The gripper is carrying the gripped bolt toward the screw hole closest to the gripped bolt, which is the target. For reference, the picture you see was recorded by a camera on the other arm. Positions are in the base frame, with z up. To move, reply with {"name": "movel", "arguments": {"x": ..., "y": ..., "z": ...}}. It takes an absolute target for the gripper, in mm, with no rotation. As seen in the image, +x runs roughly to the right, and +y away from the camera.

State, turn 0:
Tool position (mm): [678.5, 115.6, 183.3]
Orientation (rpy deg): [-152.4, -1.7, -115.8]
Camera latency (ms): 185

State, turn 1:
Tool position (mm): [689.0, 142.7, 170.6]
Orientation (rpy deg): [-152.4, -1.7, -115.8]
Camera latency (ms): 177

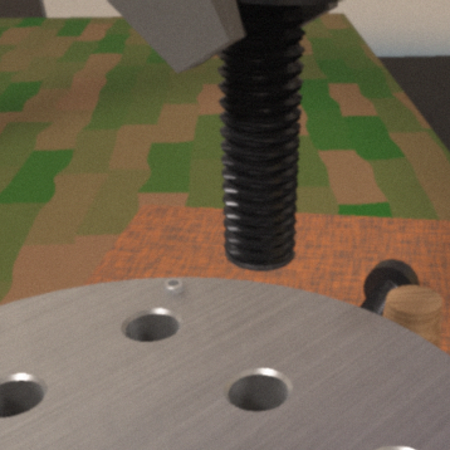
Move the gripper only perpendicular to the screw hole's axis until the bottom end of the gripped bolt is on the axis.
{"name": "movel", "arguments": {"x": 686.4, "y": 147.0, "z": 170.6}}
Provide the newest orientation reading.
[-152.4, -1.7, -115.8]
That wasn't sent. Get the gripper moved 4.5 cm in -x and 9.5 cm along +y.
{"name": "movel", "arguments": {"x": 644.0, "y": 237.7, "z": 170.6}}
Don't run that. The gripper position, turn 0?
[678.5, 115.6, 183.3]
